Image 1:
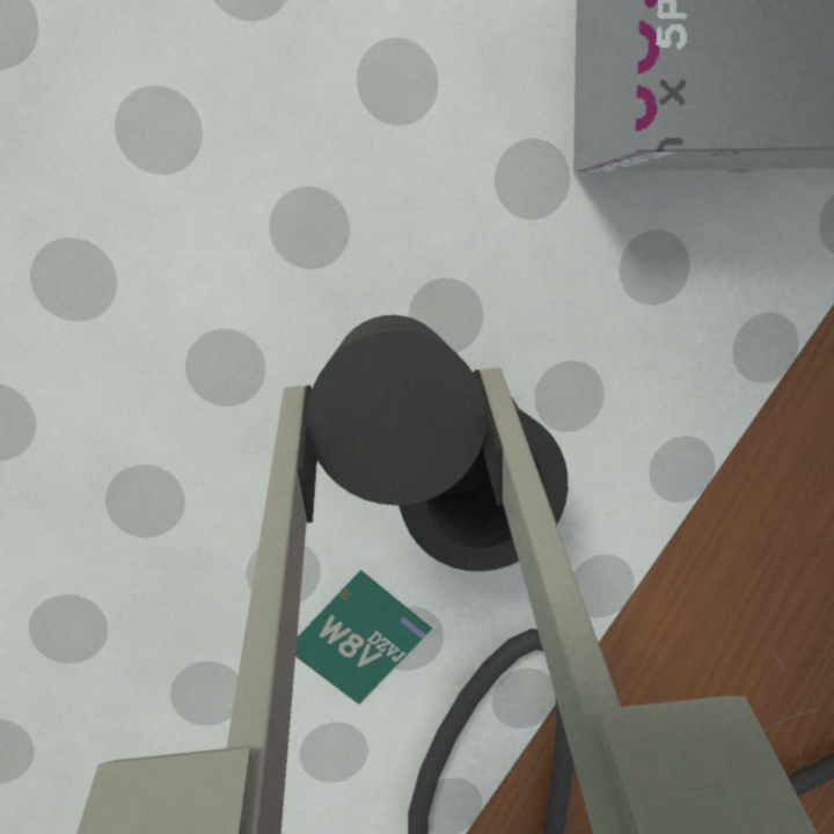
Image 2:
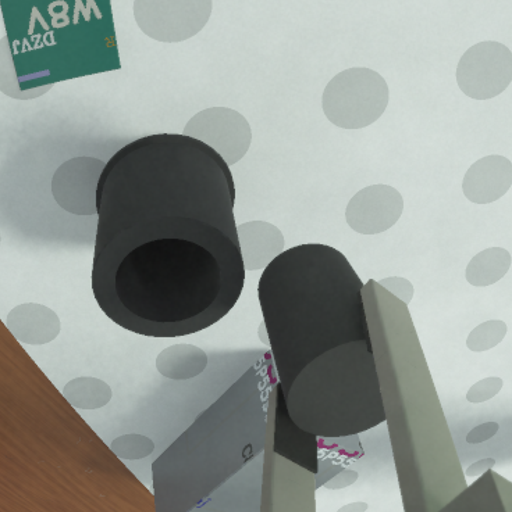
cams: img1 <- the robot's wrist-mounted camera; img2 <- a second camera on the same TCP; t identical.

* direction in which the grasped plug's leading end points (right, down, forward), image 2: [-0.31, -0.66, 0.68]
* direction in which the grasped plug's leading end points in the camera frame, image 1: [-0.05, -0.24, 0.97]

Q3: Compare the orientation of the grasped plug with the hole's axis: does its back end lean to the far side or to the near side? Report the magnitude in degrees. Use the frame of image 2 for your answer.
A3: near side, 5°

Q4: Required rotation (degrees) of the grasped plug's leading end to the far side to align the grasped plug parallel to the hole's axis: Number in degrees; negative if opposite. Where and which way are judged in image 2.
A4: -5
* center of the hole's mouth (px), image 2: (168, 282)
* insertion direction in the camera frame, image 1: [-0.14, -0.21, 0.97]
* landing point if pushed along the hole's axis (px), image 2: (302, 276)

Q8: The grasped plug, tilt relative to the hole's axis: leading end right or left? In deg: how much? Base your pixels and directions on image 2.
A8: left, 3°

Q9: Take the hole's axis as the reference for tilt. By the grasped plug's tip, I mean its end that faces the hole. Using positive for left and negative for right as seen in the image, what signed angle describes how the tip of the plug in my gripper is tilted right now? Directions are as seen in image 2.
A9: 3°

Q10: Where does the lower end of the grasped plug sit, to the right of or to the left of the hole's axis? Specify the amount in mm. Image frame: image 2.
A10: right, 35.7 mm
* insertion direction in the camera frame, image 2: [-0.26, -0.73, 0.63]
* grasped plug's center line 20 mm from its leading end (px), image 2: (326, 331)
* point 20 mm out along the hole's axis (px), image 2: (171, 335)
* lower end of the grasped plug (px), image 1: (392, 375)

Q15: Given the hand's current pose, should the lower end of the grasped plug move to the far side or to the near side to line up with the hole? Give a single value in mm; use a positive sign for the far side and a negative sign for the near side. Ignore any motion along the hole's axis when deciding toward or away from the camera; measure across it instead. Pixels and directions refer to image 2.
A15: -6.9

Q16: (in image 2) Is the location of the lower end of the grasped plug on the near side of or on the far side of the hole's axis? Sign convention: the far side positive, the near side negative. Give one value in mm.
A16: 6.9
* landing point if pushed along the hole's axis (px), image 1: (390, 372)
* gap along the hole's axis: 4.1 mm
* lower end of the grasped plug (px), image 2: (305, 285)
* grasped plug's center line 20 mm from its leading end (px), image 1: (394, 394)
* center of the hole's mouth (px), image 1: (485, 491)

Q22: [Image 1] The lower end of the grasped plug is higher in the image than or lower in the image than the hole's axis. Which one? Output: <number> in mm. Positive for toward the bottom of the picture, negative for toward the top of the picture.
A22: -28.8
